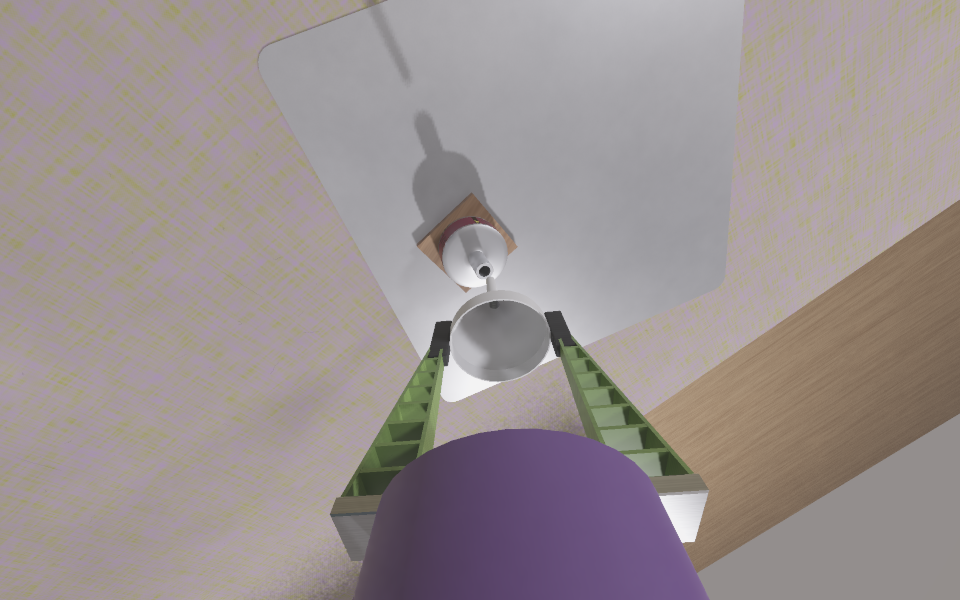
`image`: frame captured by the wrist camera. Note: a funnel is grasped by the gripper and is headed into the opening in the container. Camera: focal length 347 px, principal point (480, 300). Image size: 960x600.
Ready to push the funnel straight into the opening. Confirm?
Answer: No. Tilt the funnel's tail end 11° to the right, pivoting on its tip. Then guide it straight in.
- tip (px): (490, 280)
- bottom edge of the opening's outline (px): (484, 276)
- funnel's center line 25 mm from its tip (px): (492, 295)
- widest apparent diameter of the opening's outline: 12 px
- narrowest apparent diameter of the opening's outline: 11 px
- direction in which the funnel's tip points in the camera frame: [-0.04, -0.48, 0.88]
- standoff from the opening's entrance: 17.2 mm
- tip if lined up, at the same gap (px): (490, 280)
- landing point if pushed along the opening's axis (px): (484, 271)
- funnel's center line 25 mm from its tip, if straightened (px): (499, 295)
